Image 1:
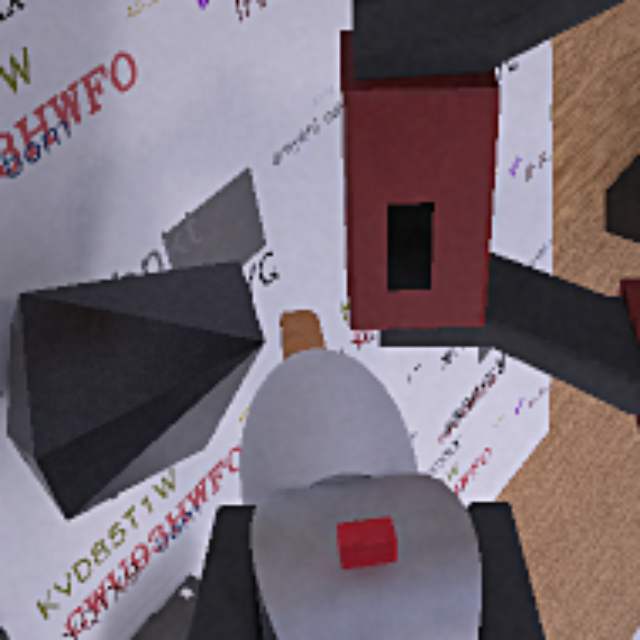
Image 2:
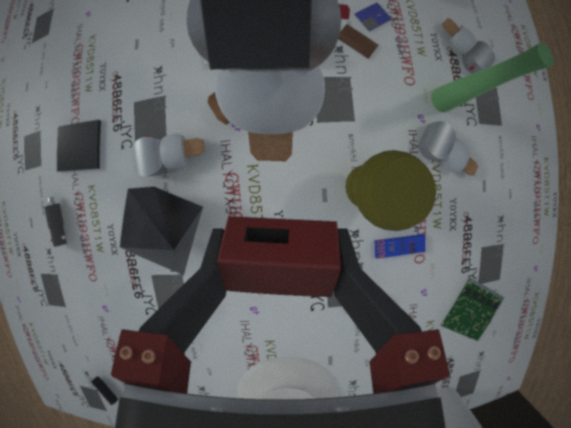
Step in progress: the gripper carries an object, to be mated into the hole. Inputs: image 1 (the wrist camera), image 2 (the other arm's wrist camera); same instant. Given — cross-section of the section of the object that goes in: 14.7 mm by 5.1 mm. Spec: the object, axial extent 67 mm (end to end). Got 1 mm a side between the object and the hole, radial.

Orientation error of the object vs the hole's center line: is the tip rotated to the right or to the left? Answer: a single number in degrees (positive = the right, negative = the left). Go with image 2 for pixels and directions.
1
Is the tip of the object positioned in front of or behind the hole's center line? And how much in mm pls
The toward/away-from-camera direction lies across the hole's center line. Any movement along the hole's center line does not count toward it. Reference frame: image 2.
Behind, 17.6 mm
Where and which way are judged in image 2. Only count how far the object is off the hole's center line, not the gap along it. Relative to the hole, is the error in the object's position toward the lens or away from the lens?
Away from the lens
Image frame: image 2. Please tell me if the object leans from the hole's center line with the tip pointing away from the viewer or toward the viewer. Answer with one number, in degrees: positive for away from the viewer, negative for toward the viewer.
8
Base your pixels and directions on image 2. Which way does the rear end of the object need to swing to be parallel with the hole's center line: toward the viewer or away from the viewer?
Away
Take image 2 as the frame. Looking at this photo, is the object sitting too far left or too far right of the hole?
It's sitting too far right.
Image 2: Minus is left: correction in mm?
-3.0 mm
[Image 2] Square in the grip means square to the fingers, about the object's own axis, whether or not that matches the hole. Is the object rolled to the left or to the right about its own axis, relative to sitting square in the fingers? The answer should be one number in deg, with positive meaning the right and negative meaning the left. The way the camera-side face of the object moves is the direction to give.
0
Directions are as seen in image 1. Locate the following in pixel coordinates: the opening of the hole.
(409, 247)
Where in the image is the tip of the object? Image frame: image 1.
(297, 339)
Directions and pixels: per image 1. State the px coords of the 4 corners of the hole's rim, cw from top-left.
(387, 203), (434, 202), (431, 289), (387, 290)
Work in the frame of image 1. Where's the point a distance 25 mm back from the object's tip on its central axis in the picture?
(324, 463)
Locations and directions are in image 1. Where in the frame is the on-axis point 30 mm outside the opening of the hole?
(427, 371)
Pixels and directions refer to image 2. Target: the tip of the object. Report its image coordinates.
(272, 157)
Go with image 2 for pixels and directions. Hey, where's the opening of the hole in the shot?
(266, 235)
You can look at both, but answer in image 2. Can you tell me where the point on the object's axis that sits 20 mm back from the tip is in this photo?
(270, 113)
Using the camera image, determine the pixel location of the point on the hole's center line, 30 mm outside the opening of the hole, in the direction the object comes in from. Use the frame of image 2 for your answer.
(263, 173)
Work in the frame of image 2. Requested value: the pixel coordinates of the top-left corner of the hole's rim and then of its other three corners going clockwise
(246, 226), (289, 229), (288, 243), (243, 241)
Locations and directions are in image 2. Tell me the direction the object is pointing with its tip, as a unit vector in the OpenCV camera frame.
[0.01, 0.57, 0.82]
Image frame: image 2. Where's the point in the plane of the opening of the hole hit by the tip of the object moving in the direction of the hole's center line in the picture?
(273, 202)
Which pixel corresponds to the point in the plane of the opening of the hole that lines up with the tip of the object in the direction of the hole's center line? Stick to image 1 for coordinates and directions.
(297, 247)
